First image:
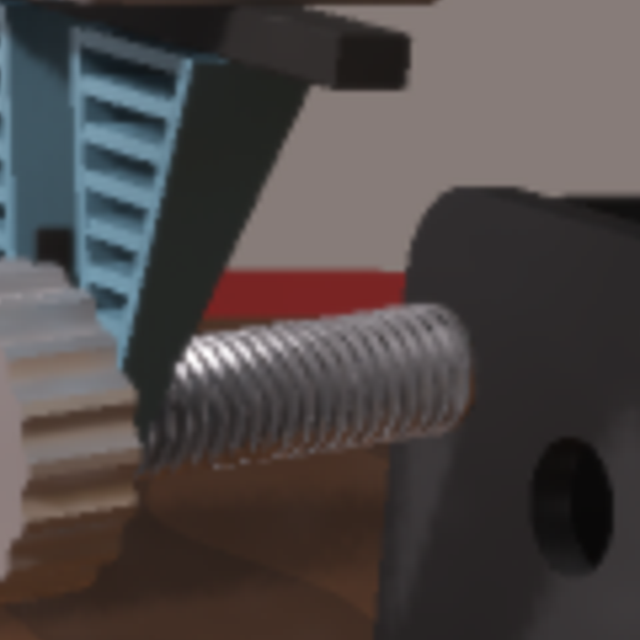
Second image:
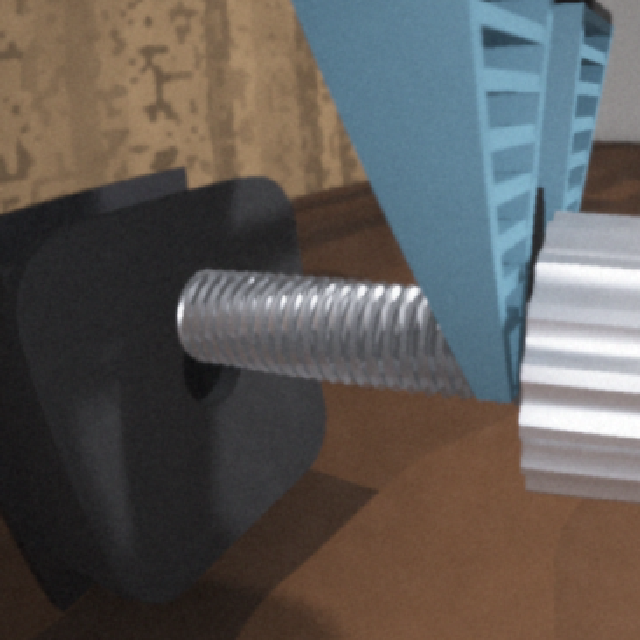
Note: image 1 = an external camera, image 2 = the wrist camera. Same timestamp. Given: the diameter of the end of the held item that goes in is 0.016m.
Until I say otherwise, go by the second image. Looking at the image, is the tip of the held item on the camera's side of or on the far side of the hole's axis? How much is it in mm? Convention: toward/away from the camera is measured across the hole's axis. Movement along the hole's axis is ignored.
camera's side, 17 mm
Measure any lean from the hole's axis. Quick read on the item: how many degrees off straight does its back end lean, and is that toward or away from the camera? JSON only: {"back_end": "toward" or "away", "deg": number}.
{"back_end": "away", "deg": 7}
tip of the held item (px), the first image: (439, 367)
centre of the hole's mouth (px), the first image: (571, 507)
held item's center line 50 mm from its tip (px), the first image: (103, 417)
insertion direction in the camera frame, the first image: [0.85, -0.04, 0.52]
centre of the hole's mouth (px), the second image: (213, 364)
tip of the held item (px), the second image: (204, 314)
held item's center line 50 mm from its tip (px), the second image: (486, 346)
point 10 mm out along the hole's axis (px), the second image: (247, 369)
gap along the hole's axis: 14 mm
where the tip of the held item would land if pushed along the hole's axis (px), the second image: (157, 310)
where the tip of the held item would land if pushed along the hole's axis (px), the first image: (531, 363)
